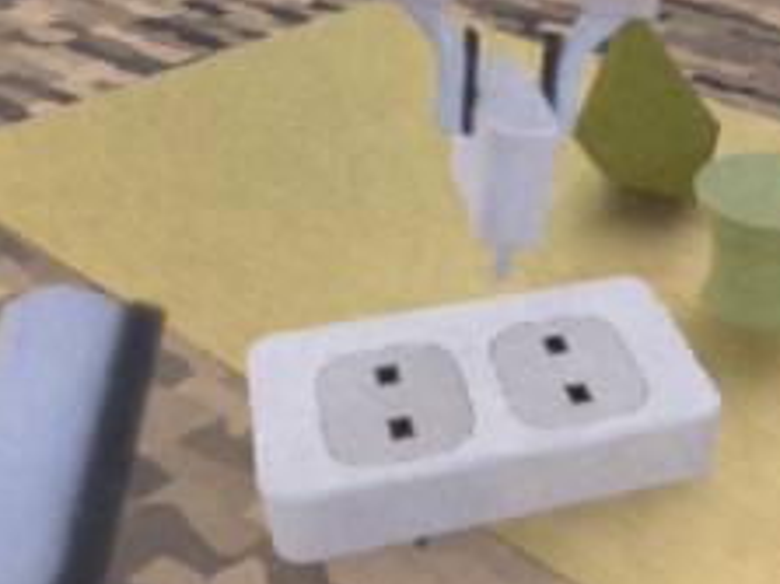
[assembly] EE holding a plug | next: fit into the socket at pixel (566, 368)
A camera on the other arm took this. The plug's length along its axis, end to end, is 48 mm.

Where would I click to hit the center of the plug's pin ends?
(488, 255)

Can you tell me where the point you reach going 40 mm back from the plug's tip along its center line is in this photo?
(505, 120)

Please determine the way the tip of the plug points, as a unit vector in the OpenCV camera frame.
[-0.18, 0.76, 0.62]

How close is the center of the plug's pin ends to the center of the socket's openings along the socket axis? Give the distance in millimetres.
20.7 mm

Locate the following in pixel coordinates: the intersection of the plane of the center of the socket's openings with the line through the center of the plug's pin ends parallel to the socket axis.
(492, 316)

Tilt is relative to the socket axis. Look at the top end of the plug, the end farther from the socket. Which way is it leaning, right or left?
Right

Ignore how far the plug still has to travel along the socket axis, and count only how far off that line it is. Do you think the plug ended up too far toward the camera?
No

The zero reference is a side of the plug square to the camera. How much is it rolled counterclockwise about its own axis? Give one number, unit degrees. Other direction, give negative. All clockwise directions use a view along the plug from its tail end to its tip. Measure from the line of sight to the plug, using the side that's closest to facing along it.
16

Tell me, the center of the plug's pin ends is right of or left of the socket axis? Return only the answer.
left
